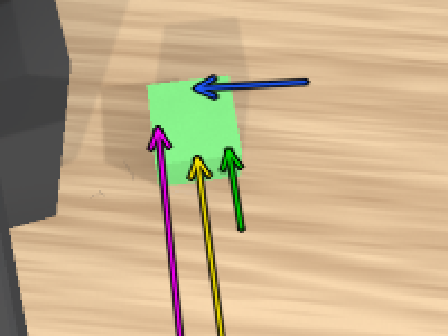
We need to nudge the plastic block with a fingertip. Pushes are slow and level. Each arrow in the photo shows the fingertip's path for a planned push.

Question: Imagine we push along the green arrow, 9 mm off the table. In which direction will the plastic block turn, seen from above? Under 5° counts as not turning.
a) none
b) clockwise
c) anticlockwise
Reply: c
